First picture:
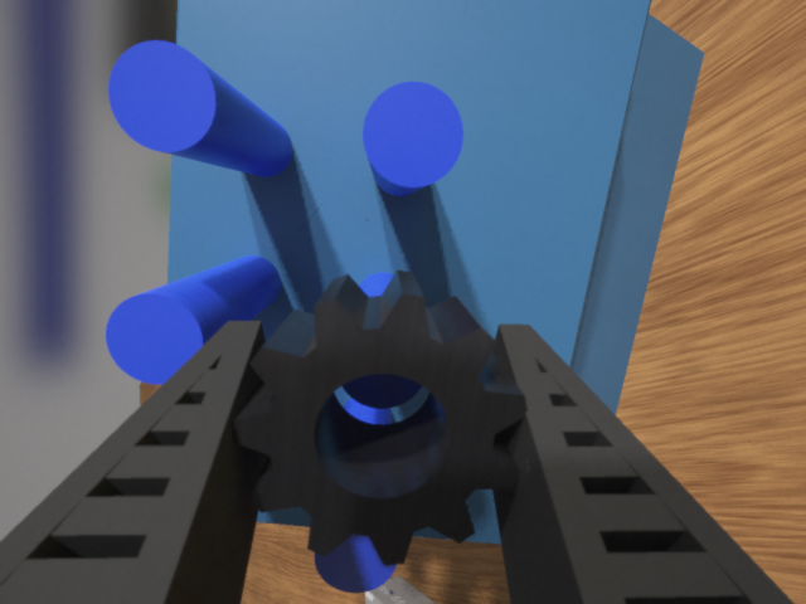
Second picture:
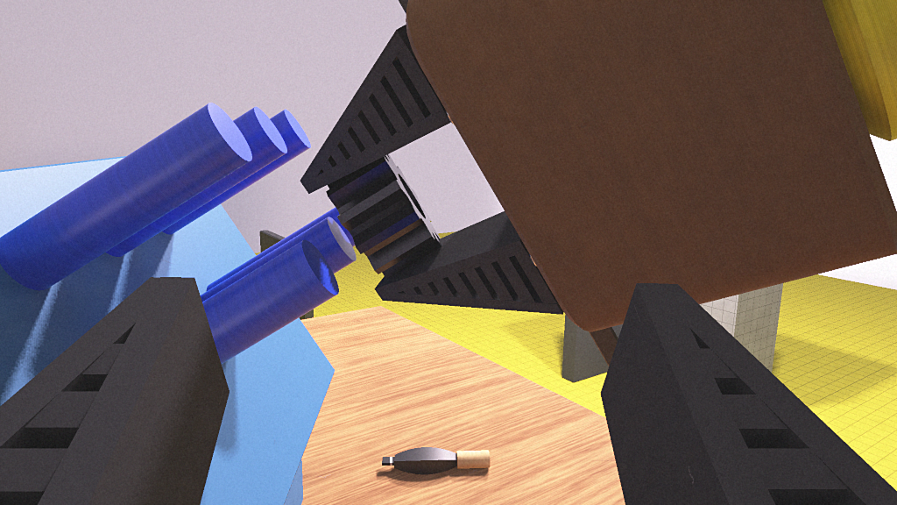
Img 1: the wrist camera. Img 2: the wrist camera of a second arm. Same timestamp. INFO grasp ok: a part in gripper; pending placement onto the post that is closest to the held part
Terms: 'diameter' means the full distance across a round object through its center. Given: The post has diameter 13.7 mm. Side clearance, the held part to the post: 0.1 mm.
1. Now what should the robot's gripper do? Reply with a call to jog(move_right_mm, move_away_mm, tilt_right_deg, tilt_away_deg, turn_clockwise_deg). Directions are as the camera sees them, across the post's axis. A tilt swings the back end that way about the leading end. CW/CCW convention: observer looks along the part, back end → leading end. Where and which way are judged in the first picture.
jog(0.0, 0.1, 0, 0, 0)
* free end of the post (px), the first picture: (382, 366)
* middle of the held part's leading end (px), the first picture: (382, 378)
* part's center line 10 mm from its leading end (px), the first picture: (382, 408)
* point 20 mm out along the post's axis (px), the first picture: (381, 429)
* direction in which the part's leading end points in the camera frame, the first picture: [-0.04, -0.20, 0.98]
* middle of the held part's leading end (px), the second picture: (357, 229)
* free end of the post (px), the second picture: (342, 238)
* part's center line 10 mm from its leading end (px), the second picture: (389, 209)
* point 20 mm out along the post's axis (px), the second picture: (405, 200)
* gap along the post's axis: 5.0 mm
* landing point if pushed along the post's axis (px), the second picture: (342, 238)
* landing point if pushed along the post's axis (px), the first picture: (382, 366)
